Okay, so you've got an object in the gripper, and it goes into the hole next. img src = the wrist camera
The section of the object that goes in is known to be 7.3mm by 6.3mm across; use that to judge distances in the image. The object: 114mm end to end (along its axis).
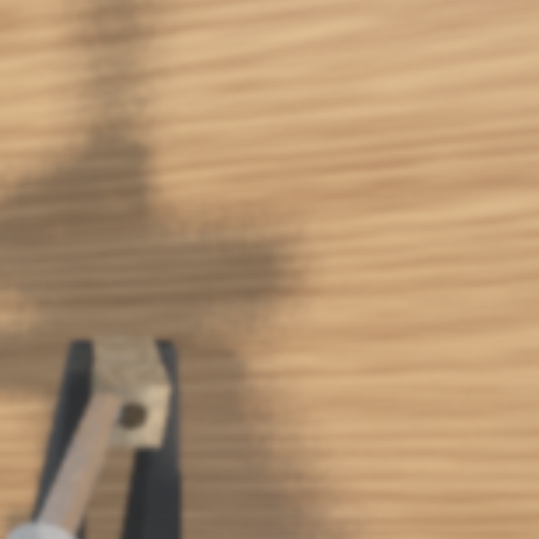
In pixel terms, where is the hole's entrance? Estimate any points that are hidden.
(132, 416)

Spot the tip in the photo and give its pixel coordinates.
(107, 404)

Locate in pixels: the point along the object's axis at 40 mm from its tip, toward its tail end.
(62, 514)

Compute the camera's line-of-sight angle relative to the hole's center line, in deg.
34 deg

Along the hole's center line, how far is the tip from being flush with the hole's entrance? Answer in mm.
2 mm

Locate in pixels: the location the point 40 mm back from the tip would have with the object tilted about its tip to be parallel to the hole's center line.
(137, 519)

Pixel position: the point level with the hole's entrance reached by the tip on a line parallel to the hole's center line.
(105, 398)

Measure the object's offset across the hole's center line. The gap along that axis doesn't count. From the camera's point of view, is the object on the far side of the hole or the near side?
The near side

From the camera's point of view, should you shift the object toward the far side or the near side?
The far side

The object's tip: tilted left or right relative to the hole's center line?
Right

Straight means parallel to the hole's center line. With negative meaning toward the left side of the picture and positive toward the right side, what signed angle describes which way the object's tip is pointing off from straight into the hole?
+19°

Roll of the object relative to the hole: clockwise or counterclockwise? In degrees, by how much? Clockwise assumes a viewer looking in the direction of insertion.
Unclear from this view: somewhere between 12 deg clockwise and 19 deg counterclockwise. I'd look again from closer, or from another side.
